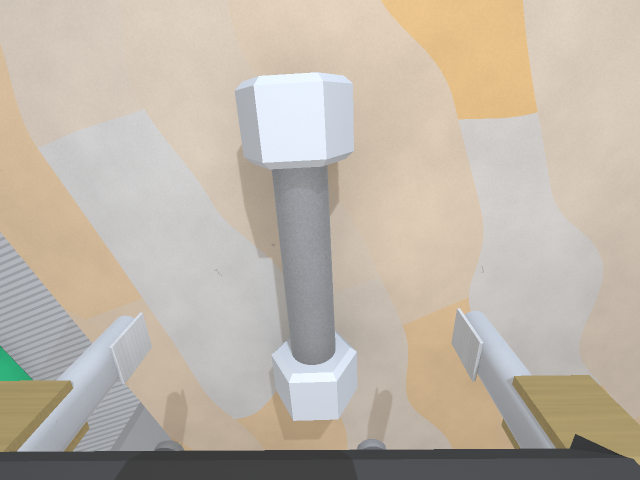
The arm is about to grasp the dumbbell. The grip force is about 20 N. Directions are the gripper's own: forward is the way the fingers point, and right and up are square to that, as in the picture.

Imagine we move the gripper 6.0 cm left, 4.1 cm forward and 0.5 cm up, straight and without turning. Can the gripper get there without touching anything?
No.

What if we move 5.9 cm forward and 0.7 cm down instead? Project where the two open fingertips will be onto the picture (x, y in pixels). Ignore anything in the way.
[205, 271] and [410, 268]

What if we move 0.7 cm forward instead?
[157, 318] and [446, 314]

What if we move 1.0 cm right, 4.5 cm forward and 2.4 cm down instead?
[222, 312] and [434, 309]

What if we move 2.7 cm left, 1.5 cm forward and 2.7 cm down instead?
[118, 360] and [370, 357]
